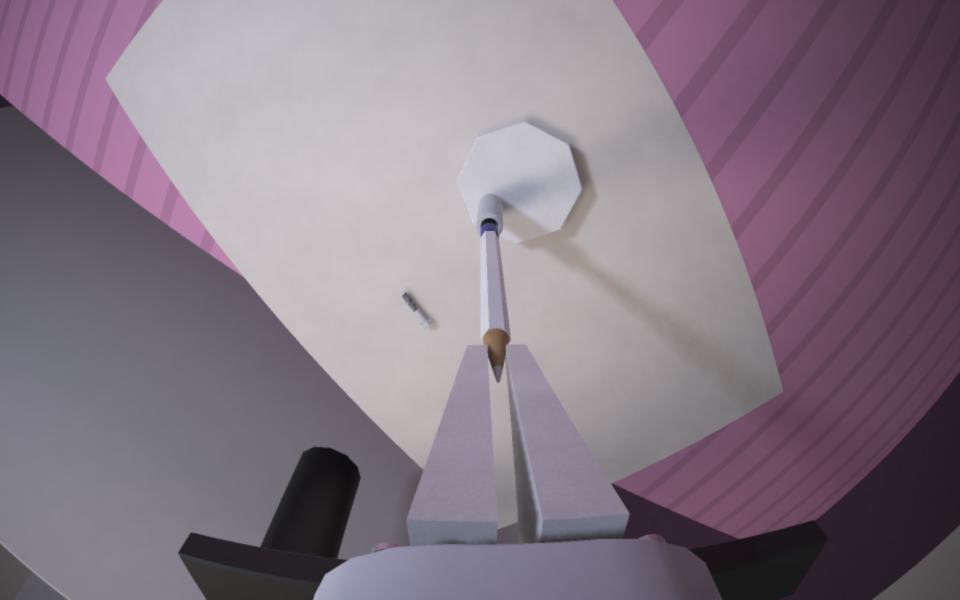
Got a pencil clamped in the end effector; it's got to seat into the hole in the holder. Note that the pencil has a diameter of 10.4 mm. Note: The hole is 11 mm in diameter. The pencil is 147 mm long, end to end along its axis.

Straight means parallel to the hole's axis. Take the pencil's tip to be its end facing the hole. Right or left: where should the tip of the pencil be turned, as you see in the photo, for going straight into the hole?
right

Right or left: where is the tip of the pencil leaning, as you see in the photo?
left

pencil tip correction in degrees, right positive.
2.1
